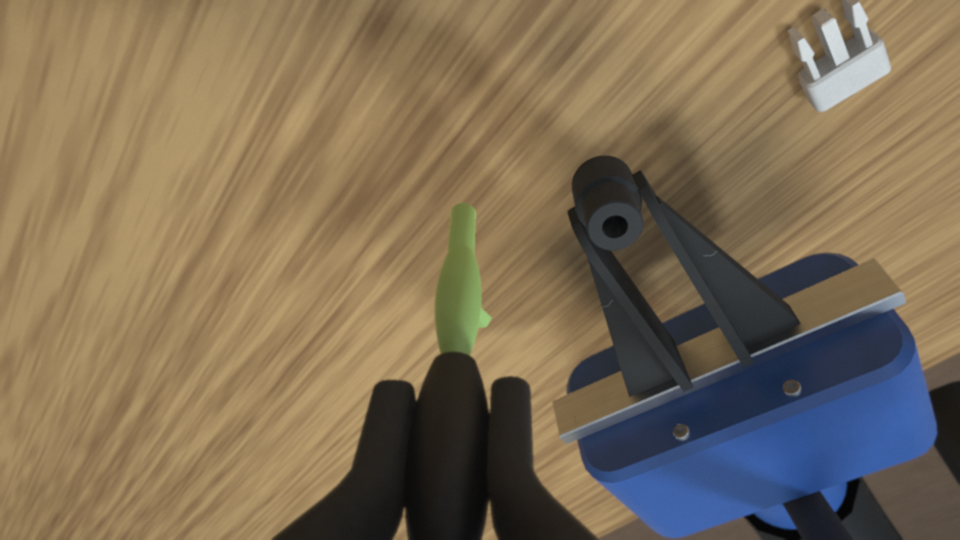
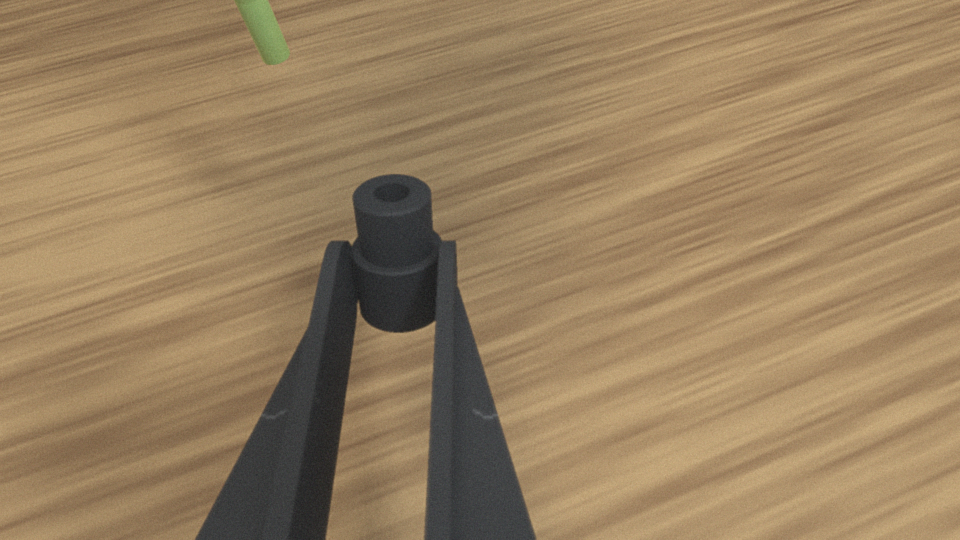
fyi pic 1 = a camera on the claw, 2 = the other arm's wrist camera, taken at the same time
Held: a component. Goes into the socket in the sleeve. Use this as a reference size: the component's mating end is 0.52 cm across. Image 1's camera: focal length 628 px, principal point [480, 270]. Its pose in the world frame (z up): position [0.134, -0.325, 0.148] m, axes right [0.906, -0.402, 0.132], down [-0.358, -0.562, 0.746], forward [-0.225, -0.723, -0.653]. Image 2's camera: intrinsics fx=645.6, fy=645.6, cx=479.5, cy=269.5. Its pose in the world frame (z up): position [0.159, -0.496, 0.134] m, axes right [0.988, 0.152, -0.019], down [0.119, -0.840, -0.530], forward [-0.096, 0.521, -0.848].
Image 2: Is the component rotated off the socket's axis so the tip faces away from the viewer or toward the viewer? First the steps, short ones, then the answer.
If it were straight, the component would be seen about 71° from end-on
It's seen about 60° from end-on
Its back end leans 71 - 60 = 11° toward the viewer, so its tip points away from the viewer
Answer: Away
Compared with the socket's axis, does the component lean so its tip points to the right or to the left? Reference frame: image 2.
Right
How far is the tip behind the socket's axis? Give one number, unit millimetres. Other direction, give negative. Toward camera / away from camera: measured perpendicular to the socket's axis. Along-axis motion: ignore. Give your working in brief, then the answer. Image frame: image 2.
Image 2: tip at [276, 56], socket at [391, 192]
Image 1: tip at [463, 212], socket at [615, 226]
Let g be the gap along the axis, d the offset away from image 2's camera, and s the offset to the right in image 2
s ≈ -15.6 mm
In image 2 it looks 25.9 mm out along the axis: 0.86 g + 0.51 d + 0.04 s = 25.9
In image 1 it looks -11.8 mm out along the axis: 0.48 g - 0.78 d - 0.39 s = -11.8
Solving: g = 12.6 mm, d = 30.7 mm
Answer: 30.7
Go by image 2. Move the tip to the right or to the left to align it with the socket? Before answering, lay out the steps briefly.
Tip at [276, 56], socket at [391, 192]
Gap along the axis ≈ 12.7 mm
Pushed straight in, it lands at [289, 121]
Its miss has a component of 89.9 px to the left
Scale that way ≈ 5.76 px/mm
Offset = 89.9 / 5.76 = 15.6 mm
Answer: Right
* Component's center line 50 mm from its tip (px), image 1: [450, 441]
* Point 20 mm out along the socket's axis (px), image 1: [629, 273]
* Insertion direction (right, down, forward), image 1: [0.04, -0.52, 0.85]
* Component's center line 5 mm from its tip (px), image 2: [265, 32]
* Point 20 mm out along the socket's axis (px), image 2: [379, 71]
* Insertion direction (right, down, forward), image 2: [0.00, 0.79, 0.62]
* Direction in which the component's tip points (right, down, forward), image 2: [0.14, 0.60, 0.79]
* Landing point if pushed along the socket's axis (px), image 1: [467, 186]
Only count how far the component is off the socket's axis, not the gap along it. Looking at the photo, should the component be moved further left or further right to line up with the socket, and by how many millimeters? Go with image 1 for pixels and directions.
Further right, 31.7 mm
